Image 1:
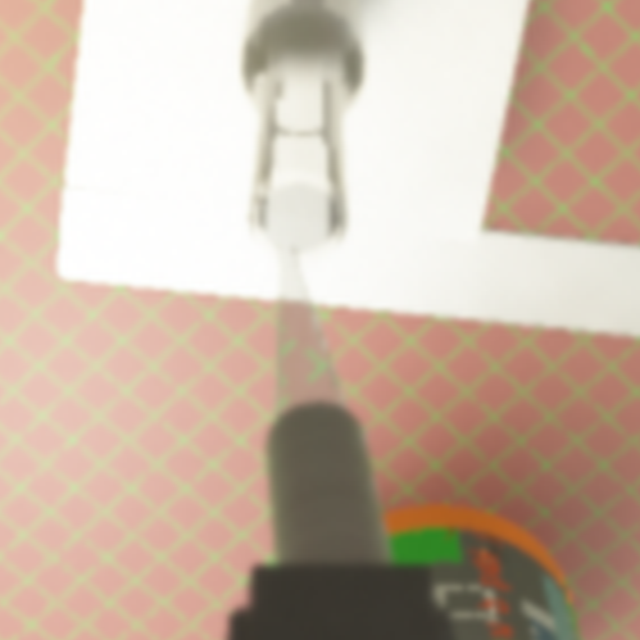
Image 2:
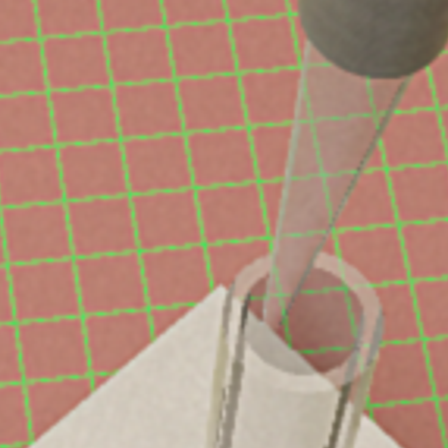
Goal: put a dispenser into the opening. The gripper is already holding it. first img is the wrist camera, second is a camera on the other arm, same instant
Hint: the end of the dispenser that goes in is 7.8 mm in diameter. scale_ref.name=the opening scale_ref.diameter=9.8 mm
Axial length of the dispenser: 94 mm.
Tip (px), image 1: x=286, y=244
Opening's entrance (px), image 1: x=297, y=218
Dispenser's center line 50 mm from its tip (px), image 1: x=321, y=481
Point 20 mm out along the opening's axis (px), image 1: x=295, y=291
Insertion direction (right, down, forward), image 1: [0.01, -0.35, 0.94]
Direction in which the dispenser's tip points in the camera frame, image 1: [-0.07, -0.36, 0.93]
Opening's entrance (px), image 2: x=302, y=319
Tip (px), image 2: x=272, y=320
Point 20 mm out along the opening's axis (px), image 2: x=330, y=182
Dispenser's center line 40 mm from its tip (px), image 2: x=364, y=45
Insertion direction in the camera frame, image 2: [-0.04, 0.44, 0.90]
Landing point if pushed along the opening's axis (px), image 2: x=270, y=332
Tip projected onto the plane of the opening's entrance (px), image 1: x=286, y=237
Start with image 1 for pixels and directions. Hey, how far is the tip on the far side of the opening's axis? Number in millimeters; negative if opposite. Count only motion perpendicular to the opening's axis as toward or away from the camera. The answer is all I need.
2.6
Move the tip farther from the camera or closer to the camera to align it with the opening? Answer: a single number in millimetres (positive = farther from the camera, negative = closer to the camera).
-2.6
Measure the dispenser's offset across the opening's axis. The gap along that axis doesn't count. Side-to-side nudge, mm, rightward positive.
1.3 mm
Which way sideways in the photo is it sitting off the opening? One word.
left
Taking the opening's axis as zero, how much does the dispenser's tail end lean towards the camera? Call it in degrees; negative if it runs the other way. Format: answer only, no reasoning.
-1
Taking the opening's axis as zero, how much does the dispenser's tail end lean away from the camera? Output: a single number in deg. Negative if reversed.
1
